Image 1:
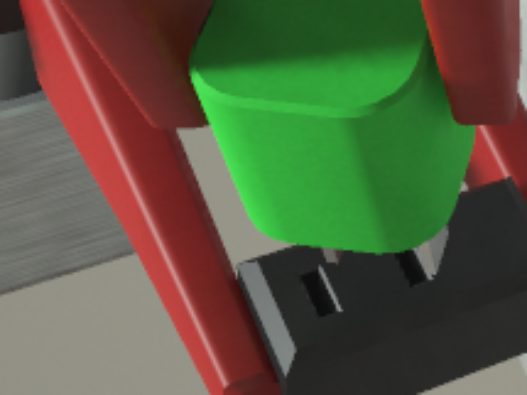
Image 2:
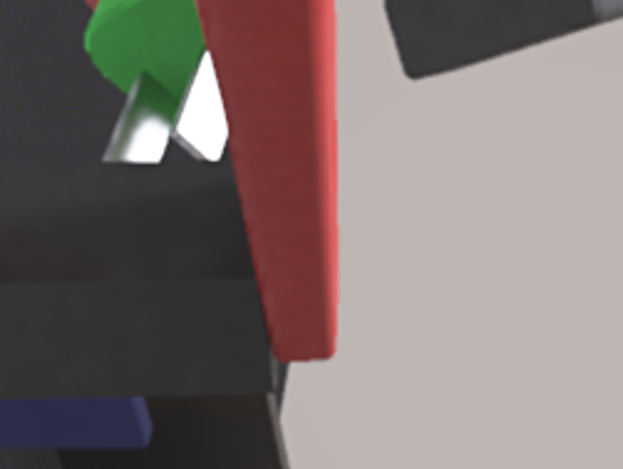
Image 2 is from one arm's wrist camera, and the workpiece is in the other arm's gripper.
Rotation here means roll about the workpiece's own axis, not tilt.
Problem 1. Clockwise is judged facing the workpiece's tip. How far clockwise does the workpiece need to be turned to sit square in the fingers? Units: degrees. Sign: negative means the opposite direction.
8.7

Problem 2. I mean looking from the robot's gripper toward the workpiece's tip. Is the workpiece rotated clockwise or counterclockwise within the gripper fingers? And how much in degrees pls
8.7 degrees clockwise
